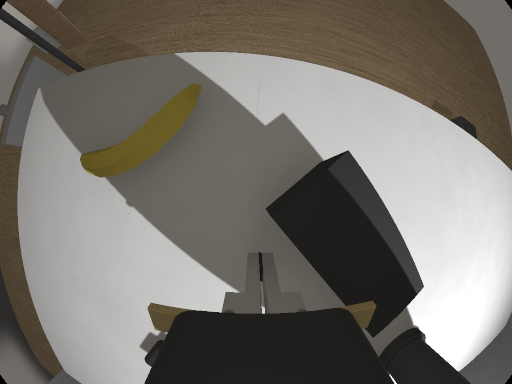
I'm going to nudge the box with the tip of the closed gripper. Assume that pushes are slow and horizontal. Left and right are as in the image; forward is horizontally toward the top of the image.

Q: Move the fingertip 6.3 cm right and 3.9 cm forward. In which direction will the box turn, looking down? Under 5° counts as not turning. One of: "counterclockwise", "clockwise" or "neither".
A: clockwise
